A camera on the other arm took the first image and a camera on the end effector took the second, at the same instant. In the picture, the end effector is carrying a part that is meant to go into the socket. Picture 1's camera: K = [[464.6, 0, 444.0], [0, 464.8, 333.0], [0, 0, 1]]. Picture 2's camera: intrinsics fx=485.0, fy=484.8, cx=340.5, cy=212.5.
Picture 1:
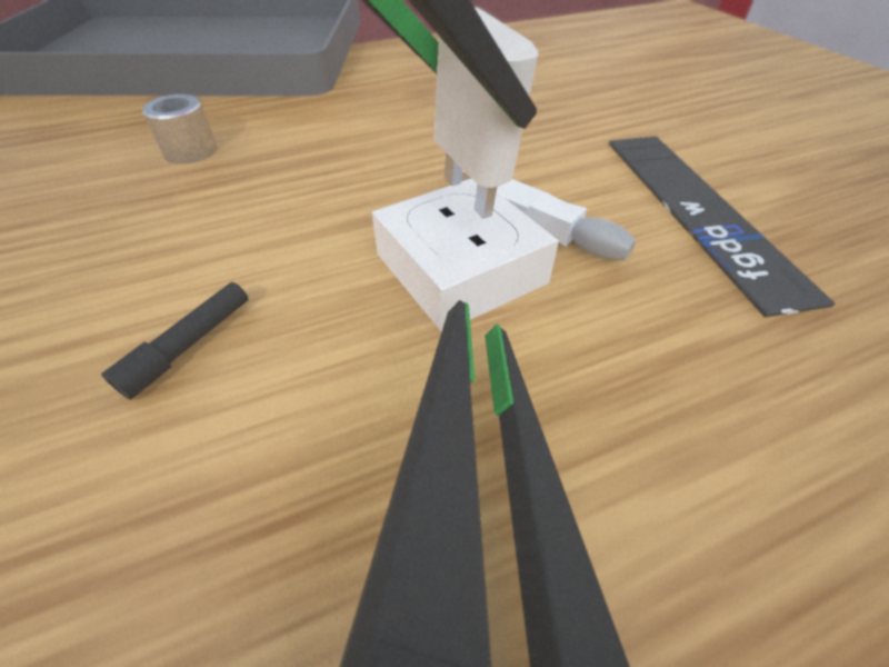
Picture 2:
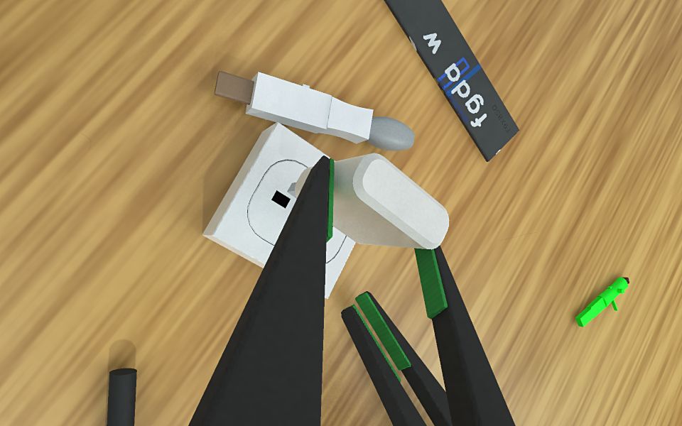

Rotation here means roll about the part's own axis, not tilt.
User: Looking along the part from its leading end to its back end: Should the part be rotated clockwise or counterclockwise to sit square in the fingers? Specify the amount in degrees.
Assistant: clockwise, 2.0°

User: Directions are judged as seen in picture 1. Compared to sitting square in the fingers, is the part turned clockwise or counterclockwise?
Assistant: clockwise
